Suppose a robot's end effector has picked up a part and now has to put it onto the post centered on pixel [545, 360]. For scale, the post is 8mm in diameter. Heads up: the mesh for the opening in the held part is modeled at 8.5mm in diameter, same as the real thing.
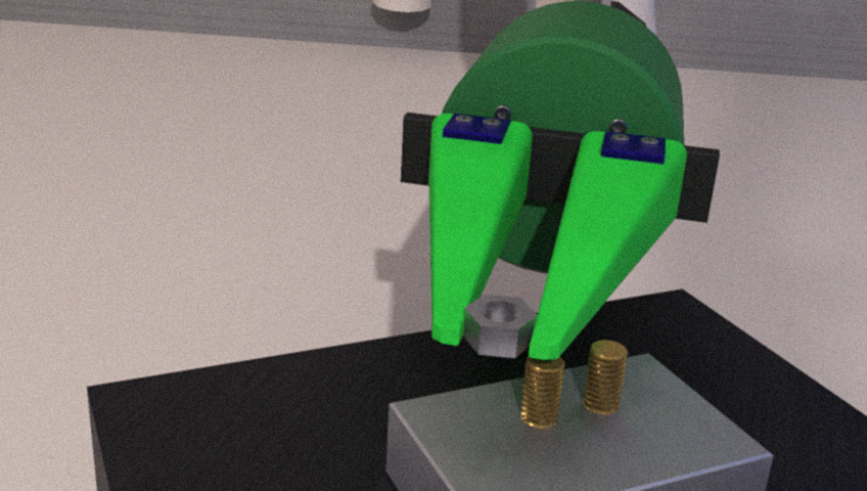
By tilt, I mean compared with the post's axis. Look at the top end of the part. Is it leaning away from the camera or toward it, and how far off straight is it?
Toward the camera, 3 degrees

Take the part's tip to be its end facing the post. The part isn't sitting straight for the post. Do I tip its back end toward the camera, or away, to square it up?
Away

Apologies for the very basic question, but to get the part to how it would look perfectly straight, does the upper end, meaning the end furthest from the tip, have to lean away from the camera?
Yes

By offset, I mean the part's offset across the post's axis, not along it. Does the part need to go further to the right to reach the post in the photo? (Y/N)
Y

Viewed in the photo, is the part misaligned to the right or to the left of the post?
Left

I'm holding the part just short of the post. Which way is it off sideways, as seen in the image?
Left.

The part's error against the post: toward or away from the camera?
Away
